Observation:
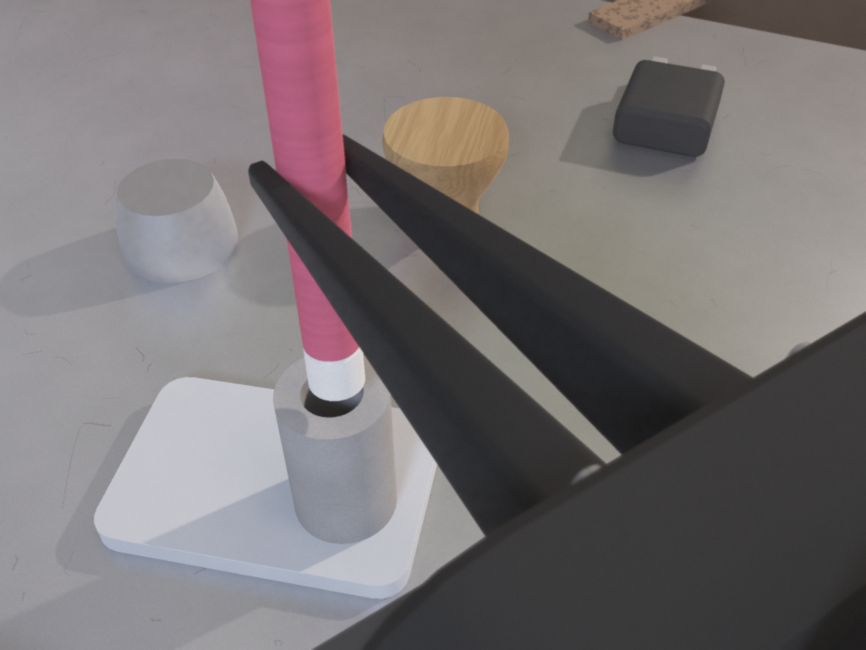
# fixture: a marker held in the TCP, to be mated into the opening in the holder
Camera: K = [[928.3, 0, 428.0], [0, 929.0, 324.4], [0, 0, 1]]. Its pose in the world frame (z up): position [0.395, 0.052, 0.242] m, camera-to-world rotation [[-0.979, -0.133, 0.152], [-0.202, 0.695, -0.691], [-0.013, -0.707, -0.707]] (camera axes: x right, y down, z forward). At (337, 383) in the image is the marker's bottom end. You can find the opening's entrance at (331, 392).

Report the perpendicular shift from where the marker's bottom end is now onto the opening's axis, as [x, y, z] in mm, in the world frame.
[2.9, -3.2, 0.0]
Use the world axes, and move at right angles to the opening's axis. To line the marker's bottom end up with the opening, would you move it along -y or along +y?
-y
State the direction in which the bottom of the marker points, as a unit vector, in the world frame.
[-0.01, 0.04, -1.00]
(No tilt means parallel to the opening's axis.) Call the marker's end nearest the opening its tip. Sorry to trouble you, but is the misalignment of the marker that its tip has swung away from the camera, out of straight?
No
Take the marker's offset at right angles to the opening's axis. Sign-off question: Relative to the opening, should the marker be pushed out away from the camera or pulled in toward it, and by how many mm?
Out away from the camera, 4 mm
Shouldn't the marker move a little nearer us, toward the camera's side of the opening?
No
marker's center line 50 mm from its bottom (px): (316, 211)
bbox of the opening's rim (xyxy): [300, 369, 363, 417]
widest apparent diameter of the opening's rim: 64 px
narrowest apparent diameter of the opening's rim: 48 px
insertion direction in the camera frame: [0.01, 0.71, 0.71]
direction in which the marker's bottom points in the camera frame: [0.02, 0.74, 0.68]
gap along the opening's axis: 8 mm
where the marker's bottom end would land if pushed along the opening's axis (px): (339, 404)
